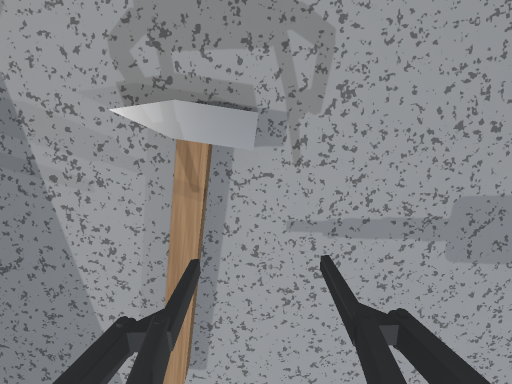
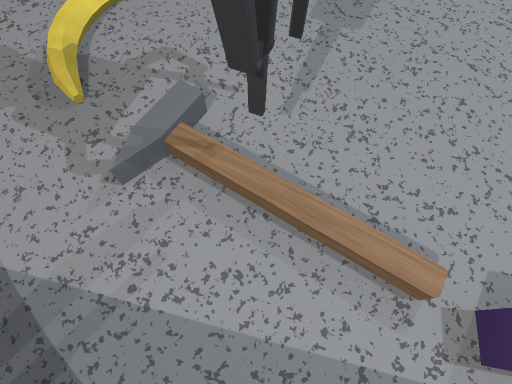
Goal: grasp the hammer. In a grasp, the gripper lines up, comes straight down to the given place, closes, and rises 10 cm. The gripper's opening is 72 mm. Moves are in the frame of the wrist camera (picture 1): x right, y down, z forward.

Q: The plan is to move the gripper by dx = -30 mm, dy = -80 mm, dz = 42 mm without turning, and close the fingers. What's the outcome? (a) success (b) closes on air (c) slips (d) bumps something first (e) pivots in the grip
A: a

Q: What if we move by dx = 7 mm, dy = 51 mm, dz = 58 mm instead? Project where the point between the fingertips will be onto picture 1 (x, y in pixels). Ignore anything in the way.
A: [267, 307]

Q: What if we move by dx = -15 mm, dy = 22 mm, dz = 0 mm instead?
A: [235, 301]

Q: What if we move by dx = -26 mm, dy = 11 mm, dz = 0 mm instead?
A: [217, 283]

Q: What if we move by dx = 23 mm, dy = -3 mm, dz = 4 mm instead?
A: [298, 257]

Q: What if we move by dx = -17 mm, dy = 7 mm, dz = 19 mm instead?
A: [234, 267]

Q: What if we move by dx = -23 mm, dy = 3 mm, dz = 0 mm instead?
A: [222, 269]

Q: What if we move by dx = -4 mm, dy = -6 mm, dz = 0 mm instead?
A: [253, 254]

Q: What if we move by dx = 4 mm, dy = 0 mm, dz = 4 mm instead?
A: [265, 262]
